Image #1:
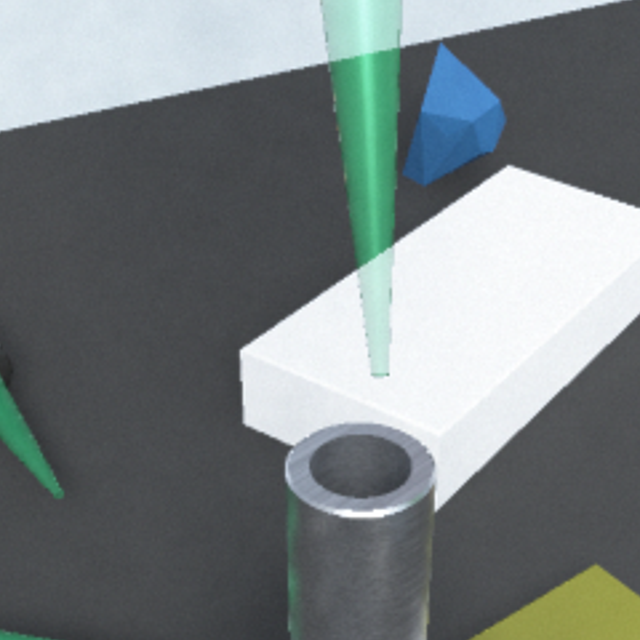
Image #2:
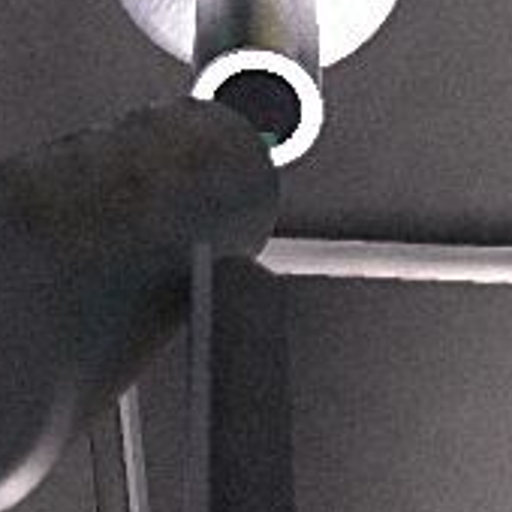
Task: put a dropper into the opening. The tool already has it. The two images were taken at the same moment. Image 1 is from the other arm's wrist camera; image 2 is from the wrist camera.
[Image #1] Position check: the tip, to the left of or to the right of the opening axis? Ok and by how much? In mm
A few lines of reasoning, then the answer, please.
Tip at (380, 375), opening at (361, 465)
Gap along the axis ≈ 10.6 mm
Pushed straight in, it lands at (378, 455)
Its miss has a component of 17.0 px to the right
Scale that way ≈ 9.18 px/mm
Offset = 17.0 / 9.18 = 1.9 mm
Answer: 1.9 mm right
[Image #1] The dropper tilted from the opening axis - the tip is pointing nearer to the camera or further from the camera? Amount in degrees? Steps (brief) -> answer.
If it were straight, the dropper would be seen about 55° from end-on
It's seen about 81° from end-on
Its back end leans 81 - 55 = 26° further from the camera, so its tip points nearer to the camera
Answer: 26 degrees nearer
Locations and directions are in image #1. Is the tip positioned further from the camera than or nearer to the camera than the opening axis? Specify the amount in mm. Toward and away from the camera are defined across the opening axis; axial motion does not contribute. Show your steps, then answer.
Image #1: tip at (380, 375), opening at (361, 465)
Image #2: tip at (268, 140), opening at (256, 110)
Let g be the gap along the axis, d the offset away from image #1's camera, and s the offset to the right in image #1
s ≈ 1.8 mm
In image #1 it looks 9.4 mm out along the axis: 0.78 g + 0.62 d - 0.01 s = 9.4
In image #2 it looks 3.3 mm out along the axis: 0.49 g - 0.85 d - 0.18 s = 3.3
Solving: g = 10.6 mm, d = 1.8 mm
Answer: 1.8 mm further
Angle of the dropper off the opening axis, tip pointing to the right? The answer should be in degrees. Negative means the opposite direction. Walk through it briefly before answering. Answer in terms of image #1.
Tip at (380, 375)
30 mm back along its center line: (364, 75)
If it were straight, that would be at (386, 100)
The difference has a component of 22.3 px to the left
At about 10.6 px/mm, that's 22.3 / 10.6 = 2.1 mm
Its back end leans asin(2.1 / 30) = 4° that way, so its tip points to the right
Answer: 4
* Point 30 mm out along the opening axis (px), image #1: (364, 215)
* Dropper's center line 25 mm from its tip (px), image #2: (230, 164)
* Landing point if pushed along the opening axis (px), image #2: (267, 93)
